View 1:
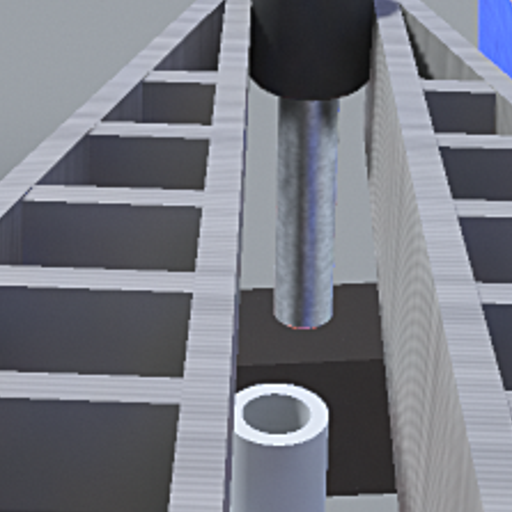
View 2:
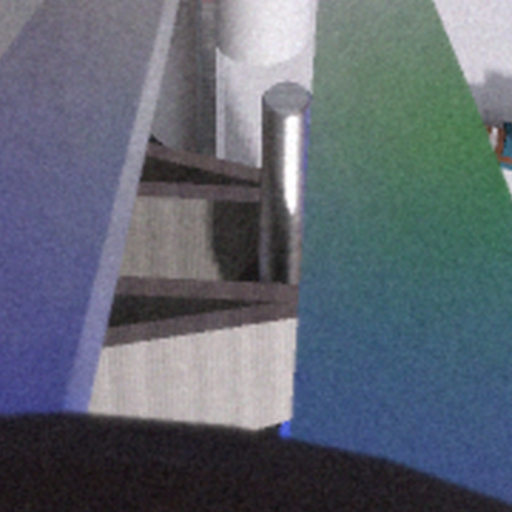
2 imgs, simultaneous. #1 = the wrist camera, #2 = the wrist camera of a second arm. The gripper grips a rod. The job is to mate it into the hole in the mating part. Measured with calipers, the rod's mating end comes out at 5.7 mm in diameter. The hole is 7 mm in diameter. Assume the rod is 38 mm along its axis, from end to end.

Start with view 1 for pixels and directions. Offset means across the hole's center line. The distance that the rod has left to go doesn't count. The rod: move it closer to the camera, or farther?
Closer
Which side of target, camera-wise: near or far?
Far.
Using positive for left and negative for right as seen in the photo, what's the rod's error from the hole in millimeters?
-2.4 mm
